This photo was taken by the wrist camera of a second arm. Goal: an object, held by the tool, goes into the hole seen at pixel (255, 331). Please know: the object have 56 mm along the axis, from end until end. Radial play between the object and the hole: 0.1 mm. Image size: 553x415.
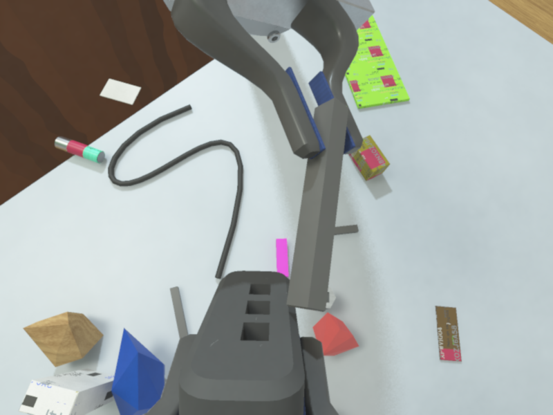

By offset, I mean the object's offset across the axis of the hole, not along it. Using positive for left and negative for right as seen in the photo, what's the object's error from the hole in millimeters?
-11.2 mm
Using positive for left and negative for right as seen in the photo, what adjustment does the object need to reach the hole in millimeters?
+11.2 mm
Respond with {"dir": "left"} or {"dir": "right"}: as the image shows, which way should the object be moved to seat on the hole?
{"dir": "left"}
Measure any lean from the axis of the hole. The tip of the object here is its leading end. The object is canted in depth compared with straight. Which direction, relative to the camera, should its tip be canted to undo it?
Away from the camera
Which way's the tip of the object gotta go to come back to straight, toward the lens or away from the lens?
Away
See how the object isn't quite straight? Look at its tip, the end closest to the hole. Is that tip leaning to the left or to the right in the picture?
Left
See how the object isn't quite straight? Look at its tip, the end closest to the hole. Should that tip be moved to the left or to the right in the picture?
Right
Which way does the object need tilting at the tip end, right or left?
Right
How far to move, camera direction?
7.8 mm toward the camera.
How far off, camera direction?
7.8 mm too far from the camera.
